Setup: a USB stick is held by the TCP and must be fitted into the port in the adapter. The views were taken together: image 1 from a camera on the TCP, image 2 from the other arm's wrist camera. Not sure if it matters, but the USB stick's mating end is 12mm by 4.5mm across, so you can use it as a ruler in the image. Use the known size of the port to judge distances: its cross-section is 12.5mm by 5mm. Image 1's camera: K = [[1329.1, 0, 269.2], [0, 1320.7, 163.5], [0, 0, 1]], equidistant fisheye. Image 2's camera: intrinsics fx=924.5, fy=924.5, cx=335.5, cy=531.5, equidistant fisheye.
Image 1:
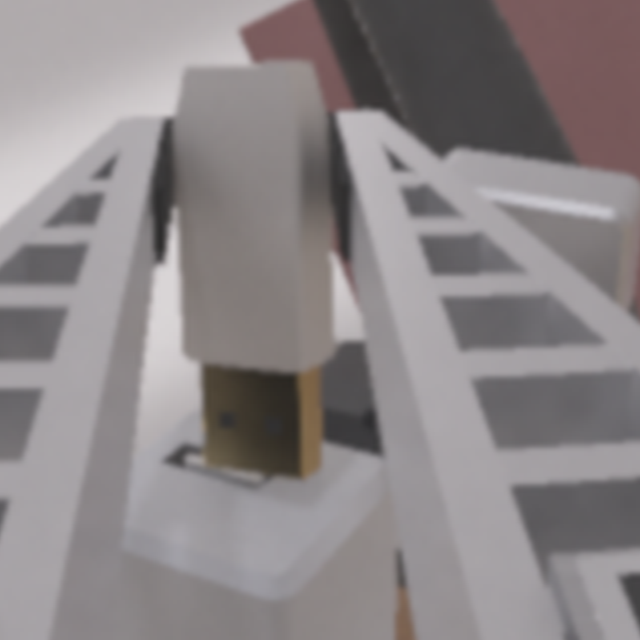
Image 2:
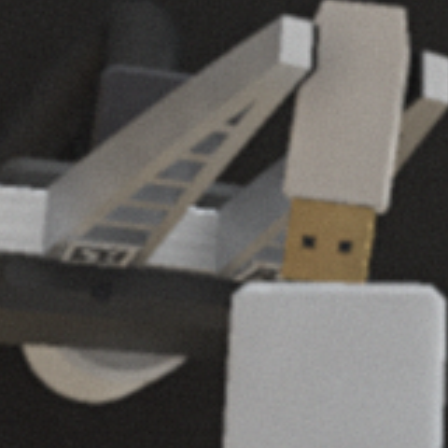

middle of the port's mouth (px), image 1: [219, 466]
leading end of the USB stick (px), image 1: [262, 468]
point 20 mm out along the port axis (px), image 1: [211, 303]
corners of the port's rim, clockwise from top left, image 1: [159, 462], [184, 441], [280, 469], [257, 491]
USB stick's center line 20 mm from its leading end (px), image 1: [255, 283]
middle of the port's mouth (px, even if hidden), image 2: [367, 301]
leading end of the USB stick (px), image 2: [323, 284]
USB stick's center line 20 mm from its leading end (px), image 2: [343, 151]
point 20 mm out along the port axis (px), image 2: [372, 171]
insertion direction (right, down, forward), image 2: [-0.04, 1.00, 0.01]
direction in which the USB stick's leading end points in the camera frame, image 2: [-0.14, 0.96, 0.22]
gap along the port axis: 0.30 cm
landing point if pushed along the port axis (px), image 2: [322, 304]
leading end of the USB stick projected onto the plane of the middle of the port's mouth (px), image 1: [263, 491]
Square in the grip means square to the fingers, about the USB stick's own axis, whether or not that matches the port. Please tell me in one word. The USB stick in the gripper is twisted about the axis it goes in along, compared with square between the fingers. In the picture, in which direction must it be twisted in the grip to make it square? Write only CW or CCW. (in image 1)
CCW
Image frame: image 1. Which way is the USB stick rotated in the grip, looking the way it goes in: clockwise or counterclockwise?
clockwise
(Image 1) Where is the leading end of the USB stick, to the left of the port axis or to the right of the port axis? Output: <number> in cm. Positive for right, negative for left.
0.46
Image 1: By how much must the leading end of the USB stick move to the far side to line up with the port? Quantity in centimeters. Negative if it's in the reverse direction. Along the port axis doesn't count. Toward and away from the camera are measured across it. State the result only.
0.55
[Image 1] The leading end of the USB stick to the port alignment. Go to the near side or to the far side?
far side
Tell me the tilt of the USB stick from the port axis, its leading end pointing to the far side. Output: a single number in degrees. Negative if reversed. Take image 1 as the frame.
-14
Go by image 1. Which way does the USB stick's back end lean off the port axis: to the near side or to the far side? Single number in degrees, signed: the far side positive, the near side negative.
14
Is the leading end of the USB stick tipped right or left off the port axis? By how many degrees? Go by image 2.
6° left
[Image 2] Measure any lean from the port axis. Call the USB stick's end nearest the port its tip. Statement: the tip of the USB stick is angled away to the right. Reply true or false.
false
